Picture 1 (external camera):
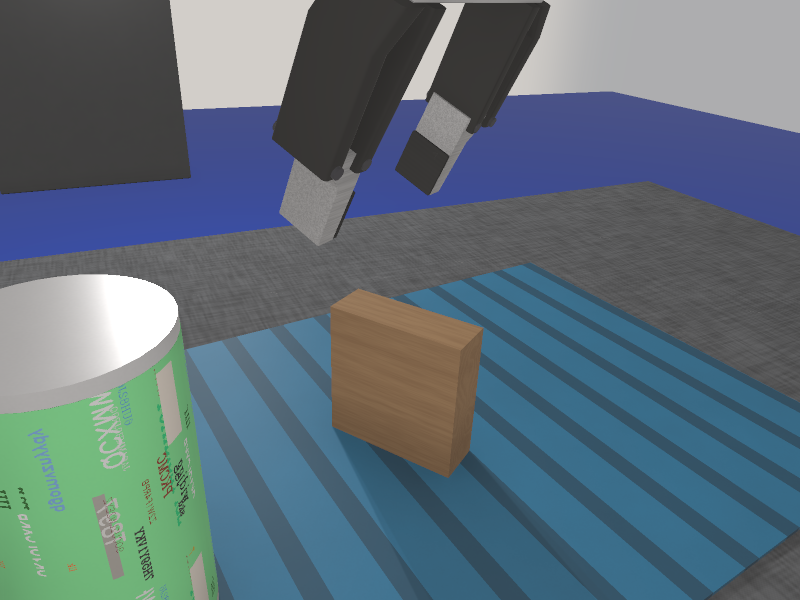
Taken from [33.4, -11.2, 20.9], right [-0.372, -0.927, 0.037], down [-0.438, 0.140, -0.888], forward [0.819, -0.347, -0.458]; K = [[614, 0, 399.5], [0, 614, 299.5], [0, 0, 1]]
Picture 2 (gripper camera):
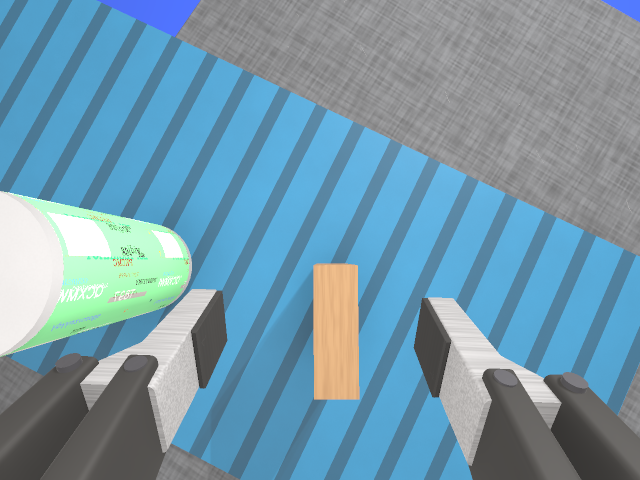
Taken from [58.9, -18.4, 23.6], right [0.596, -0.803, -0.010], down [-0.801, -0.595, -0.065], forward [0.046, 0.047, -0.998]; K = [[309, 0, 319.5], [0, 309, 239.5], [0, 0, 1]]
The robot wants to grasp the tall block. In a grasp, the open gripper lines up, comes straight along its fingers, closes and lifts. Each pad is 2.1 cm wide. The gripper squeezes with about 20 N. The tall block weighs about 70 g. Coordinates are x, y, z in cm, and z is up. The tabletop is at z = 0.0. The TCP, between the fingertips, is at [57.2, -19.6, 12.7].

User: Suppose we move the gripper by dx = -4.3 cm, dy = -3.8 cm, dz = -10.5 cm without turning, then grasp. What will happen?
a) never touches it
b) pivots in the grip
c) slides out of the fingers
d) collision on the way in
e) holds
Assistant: e

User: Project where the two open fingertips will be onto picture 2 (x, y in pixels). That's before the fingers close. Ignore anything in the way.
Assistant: [279, 373] and [377, 377]
